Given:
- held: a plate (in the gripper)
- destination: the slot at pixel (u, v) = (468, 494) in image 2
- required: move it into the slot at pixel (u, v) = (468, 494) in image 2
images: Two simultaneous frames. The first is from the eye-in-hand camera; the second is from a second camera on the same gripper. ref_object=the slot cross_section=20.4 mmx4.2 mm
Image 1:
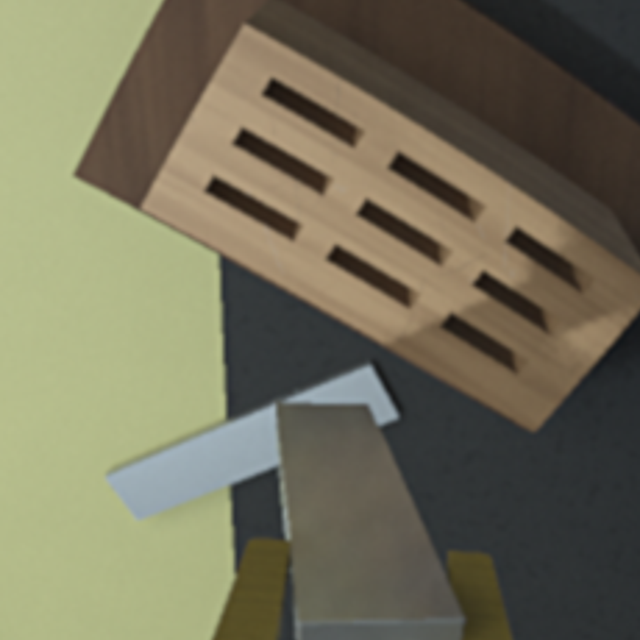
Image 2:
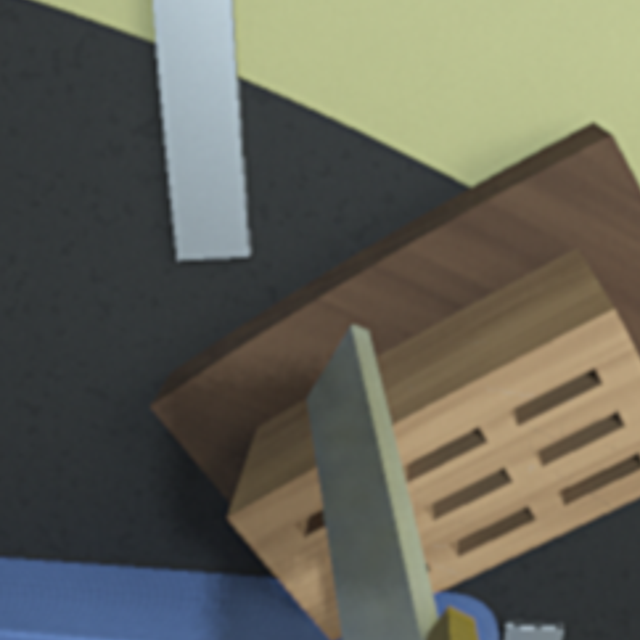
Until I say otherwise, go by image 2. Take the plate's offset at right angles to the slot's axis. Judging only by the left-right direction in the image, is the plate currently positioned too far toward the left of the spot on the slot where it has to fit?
Yes
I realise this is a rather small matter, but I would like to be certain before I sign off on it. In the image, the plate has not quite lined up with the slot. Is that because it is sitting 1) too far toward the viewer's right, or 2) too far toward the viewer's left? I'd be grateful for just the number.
2
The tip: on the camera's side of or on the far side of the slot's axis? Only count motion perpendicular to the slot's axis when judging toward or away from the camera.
camera's side
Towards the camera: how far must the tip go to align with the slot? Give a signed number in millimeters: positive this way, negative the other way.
-31.7
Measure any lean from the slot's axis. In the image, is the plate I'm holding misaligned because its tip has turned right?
No
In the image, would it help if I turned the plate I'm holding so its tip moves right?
Yes
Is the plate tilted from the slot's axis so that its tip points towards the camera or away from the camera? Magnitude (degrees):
14.0 degrees towards
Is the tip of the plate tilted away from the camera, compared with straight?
No
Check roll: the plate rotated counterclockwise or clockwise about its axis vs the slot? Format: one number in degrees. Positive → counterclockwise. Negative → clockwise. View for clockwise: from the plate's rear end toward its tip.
29.4
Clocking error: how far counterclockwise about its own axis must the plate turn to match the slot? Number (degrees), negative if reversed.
-29.4
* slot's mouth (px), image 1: (404, 232)
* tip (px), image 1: (321, 410)
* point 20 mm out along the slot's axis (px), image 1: (406, 272)
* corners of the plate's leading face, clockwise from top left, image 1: (274, 402), (367, 402), (367, 419), (274, 419)
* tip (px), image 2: (336, 364)
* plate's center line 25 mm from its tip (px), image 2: (352, 446)
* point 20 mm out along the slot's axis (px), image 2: (472, 545)
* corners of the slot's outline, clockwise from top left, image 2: (423, 507), (504, 467), (513, 481), (433, 521)
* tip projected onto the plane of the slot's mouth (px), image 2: (338, 357)
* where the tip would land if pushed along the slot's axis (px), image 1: (322, 401)
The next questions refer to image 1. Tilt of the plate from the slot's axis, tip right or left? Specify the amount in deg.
7.2 degrees left
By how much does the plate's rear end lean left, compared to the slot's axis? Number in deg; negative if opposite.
-7.2
